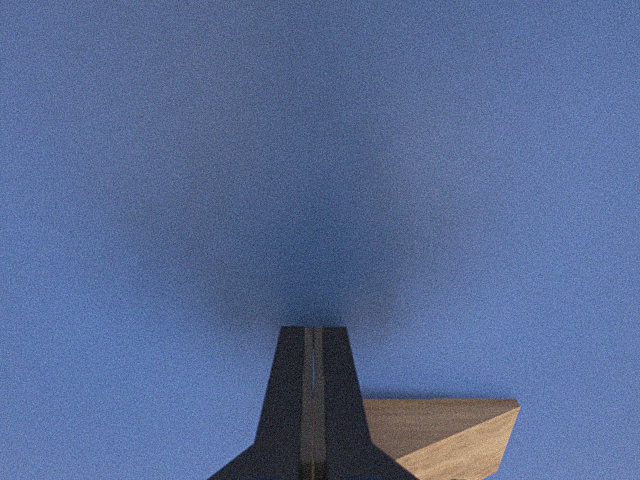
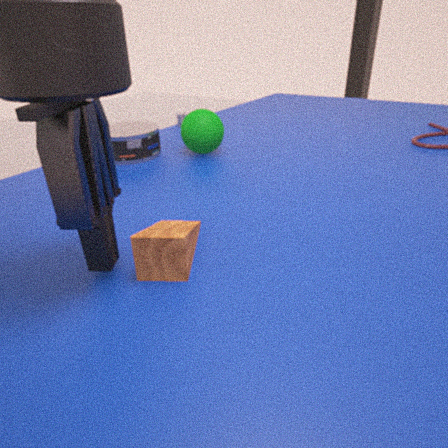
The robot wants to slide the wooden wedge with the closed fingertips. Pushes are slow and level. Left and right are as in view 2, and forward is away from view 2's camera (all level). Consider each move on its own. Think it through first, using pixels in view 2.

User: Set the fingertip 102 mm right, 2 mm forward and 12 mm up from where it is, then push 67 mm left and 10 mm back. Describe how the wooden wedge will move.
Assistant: Center of mass: (169, 243)
Path: (255, 244) to (153, 253)
Looking along the push, its line passes 20 mm left of the center of mass.
Pushing on the left turns it clockwise.
Answer: It slides, and turns clockwise by about 35° (seen from above).

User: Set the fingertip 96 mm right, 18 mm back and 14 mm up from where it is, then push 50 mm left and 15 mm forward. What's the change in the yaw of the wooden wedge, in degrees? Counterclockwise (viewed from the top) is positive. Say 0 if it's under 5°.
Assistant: Center of mass: (169, 243)
Path: (247, 258) to (169, 246)
Looking along the push, its line passes 15 mm left of the center of mass.
Pushing on the left turns it clockwise.
Answer: -18

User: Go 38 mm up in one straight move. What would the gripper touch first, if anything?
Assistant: Path of the gripper's tip: (104, 263) to (93, 213)
Height above the table: 5 mm to 43 mm
Nothing is in the way.
Answer: Nothing

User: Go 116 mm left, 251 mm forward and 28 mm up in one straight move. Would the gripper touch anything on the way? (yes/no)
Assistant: Path of the gripper's tip: (104, 263) to (67, 134)
Height above the table: 5 mm to 32 mm
Nothing is in the way.
Answer: no
